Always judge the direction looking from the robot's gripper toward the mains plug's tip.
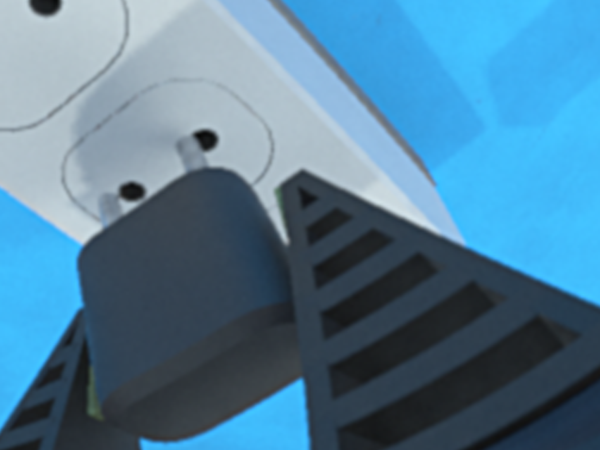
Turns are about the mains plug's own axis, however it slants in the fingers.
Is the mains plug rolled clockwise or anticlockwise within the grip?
clockwise
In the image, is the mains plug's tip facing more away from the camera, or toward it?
away
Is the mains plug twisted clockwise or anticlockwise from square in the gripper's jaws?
clockwise
